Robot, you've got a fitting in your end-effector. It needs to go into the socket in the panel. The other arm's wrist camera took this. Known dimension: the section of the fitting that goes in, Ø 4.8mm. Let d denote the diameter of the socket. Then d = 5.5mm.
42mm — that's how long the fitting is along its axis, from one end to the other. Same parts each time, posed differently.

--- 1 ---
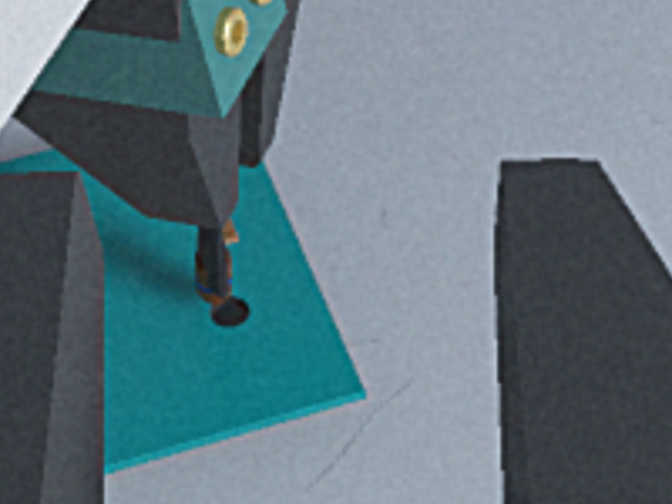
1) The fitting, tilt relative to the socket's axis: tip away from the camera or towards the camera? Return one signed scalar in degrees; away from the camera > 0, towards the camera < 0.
5

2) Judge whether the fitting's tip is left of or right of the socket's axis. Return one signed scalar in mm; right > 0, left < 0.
-1.8

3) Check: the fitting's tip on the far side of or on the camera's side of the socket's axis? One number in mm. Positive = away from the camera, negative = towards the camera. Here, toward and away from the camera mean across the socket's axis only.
2.1

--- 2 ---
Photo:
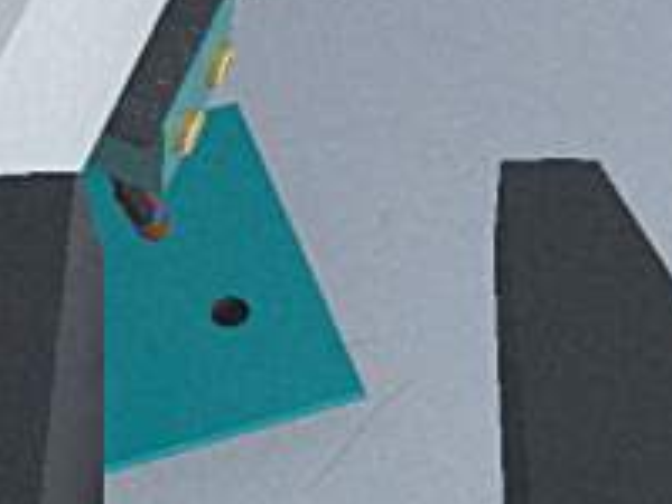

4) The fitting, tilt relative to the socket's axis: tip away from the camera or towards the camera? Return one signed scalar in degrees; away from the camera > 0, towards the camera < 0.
-3

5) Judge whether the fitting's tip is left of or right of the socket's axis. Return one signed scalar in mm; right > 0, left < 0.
-8.4

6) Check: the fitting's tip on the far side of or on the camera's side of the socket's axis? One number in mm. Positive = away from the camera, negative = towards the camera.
4.5

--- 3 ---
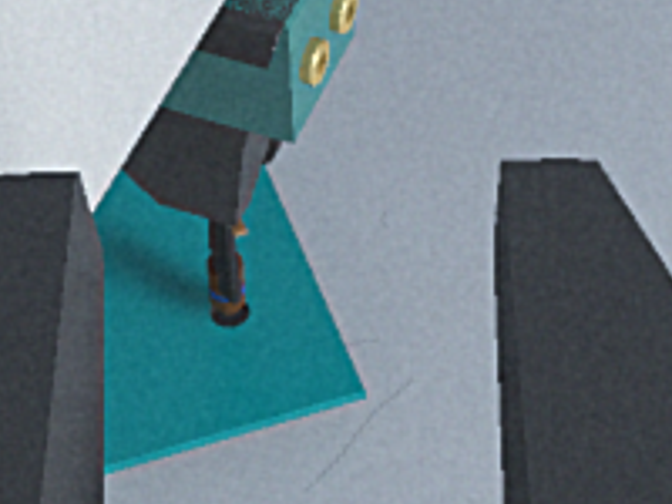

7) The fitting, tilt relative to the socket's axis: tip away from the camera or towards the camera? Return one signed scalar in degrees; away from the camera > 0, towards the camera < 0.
0

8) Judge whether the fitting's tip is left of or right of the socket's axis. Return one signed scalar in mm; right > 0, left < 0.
-0.1

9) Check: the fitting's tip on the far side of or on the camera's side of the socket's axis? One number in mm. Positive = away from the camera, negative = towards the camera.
-0.2

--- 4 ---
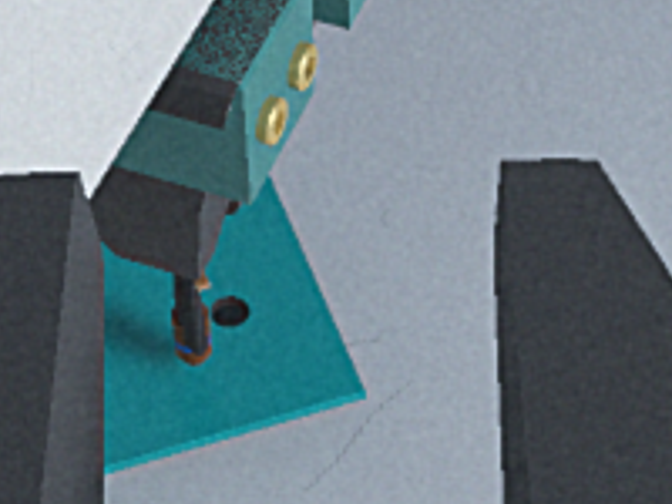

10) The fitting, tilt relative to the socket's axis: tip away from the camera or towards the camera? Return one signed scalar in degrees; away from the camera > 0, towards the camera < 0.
0

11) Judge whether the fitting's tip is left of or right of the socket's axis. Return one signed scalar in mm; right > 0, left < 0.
-5.3

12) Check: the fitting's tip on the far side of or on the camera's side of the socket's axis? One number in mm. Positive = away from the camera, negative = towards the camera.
-8.9

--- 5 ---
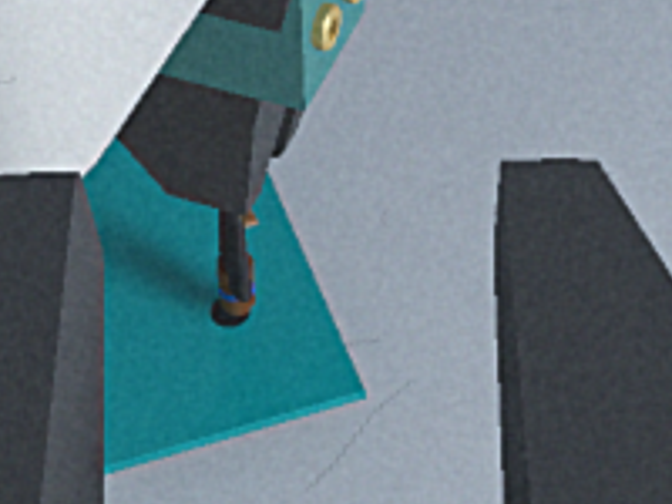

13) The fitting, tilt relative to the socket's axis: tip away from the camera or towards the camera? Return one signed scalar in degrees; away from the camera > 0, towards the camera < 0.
-3

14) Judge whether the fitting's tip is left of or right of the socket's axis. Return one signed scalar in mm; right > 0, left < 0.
1.2

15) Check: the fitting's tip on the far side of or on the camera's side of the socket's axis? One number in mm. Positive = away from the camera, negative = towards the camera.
-0.6

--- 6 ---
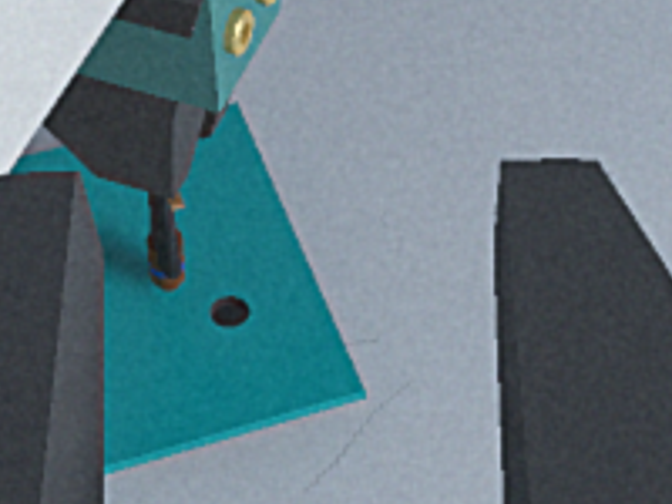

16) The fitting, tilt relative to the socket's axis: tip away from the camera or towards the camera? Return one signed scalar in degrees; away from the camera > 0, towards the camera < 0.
-1

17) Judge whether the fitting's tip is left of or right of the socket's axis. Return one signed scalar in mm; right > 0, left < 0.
-7.9

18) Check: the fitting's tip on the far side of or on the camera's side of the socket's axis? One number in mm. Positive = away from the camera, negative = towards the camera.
6.1

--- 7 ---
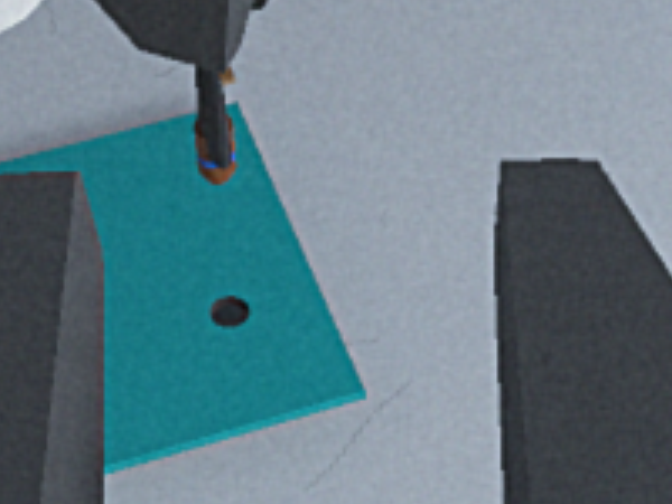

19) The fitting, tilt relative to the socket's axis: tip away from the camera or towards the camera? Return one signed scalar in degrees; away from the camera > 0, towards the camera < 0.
0

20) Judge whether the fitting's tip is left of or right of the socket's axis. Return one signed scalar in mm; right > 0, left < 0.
0.0

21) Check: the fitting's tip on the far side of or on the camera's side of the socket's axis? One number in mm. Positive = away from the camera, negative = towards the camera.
0.0

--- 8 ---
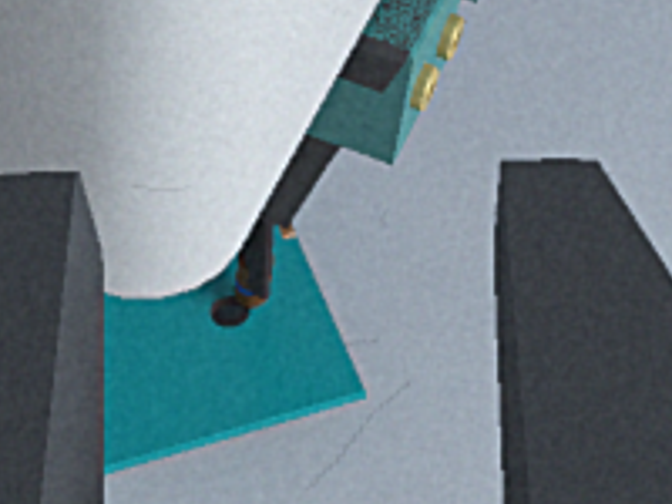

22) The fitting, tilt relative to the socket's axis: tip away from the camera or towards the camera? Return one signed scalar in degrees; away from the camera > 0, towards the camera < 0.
2

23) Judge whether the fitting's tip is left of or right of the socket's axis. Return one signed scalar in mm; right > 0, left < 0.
3.0

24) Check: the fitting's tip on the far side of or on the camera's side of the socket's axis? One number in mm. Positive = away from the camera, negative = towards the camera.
1.2
